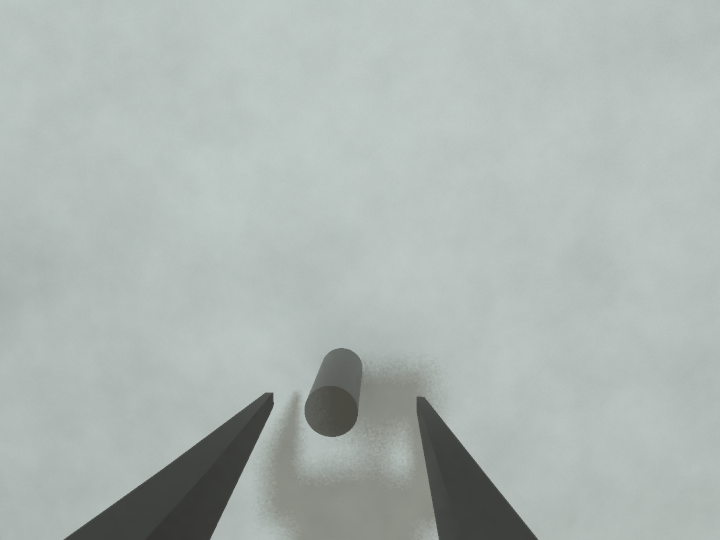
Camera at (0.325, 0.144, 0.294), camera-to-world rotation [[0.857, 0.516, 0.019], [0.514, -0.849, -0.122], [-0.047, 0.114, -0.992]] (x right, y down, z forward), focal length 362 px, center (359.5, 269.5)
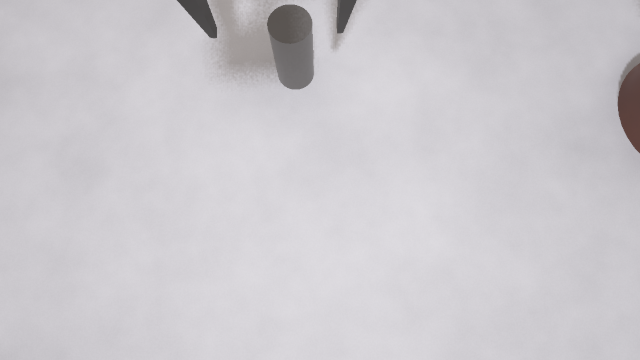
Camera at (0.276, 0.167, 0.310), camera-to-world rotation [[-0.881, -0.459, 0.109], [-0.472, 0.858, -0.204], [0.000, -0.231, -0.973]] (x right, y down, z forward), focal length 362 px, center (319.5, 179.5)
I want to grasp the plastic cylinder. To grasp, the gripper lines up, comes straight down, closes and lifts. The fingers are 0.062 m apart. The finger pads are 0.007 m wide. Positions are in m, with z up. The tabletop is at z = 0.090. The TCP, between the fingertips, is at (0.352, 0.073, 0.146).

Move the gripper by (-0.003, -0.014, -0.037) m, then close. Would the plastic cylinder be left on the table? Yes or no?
No

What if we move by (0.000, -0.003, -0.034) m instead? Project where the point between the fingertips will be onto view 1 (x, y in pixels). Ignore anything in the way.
(347, 374)

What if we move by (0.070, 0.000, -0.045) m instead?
(458, 425)
